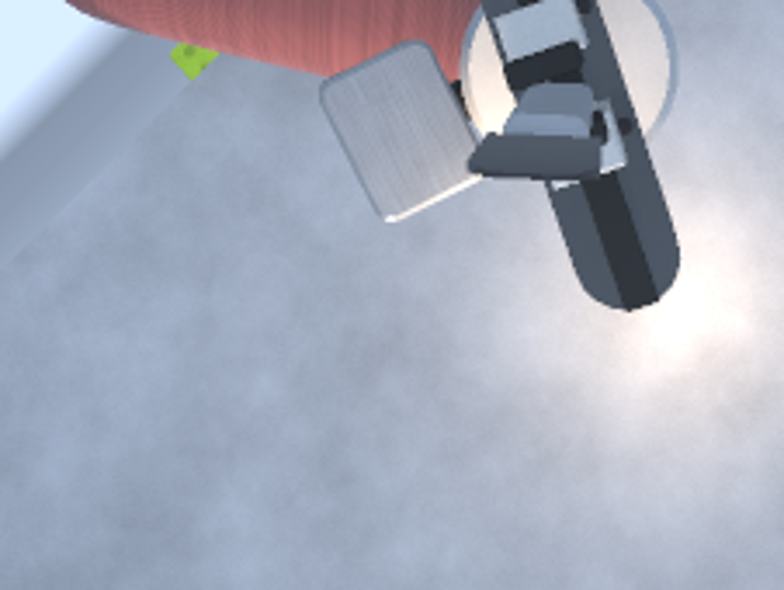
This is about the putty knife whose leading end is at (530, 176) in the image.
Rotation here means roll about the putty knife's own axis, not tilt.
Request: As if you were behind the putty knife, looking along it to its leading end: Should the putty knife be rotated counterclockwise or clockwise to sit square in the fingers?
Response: clockwise
